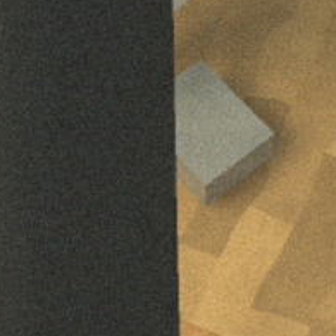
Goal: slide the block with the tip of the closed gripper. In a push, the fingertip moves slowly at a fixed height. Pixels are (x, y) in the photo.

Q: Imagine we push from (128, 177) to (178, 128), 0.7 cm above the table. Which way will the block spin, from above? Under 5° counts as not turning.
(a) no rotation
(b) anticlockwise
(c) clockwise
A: c
